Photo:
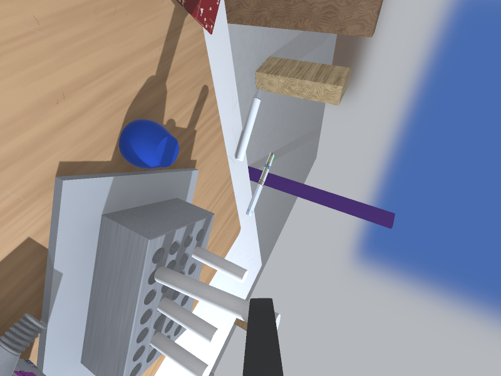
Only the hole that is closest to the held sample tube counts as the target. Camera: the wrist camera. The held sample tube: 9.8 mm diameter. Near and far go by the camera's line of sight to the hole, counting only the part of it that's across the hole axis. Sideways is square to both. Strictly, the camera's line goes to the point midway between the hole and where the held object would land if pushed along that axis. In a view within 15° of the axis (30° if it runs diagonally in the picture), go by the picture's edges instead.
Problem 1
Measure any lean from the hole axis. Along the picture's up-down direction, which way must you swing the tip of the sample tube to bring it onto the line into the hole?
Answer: Upward
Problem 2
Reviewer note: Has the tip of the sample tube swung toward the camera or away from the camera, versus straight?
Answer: The tip has swung 8° away from the camera.
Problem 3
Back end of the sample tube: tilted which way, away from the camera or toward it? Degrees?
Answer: Toward the camera, 8°
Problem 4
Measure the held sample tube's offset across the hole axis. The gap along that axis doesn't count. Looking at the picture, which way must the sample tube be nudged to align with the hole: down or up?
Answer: Down
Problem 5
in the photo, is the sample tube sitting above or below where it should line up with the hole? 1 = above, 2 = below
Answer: 1
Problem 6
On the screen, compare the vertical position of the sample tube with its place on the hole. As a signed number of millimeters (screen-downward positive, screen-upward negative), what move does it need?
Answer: +2.9 mm
